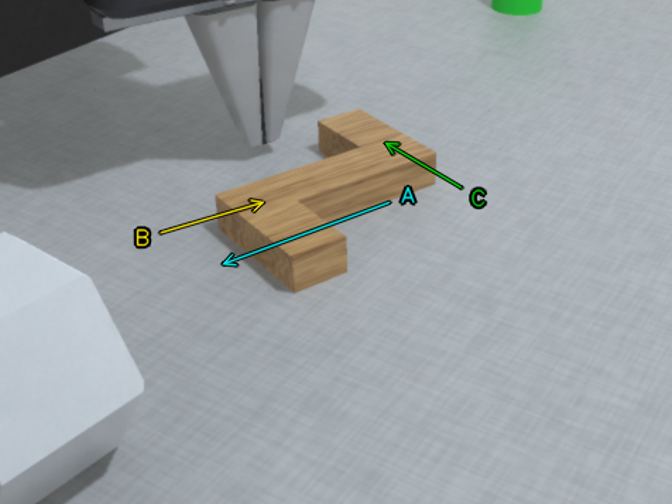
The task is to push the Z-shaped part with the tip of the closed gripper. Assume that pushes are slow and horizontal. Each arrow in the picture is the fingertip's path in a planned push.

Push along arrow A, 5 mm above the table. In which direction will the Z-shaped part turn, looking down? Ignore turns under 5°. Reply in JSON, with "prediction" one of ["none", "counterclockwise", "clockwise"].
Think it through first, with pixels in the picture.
The push goes from [389, 202] to [223, 263].
In the picture, it goes mostly left.
The center of mass is at [331, 189]. Projected to the push's height, it's at [331, 194].
The push's line passes below the center of mass.
Pushing left, below the center of mass, turns it clockwise.
Answer: {"prediction": "clockwise"}
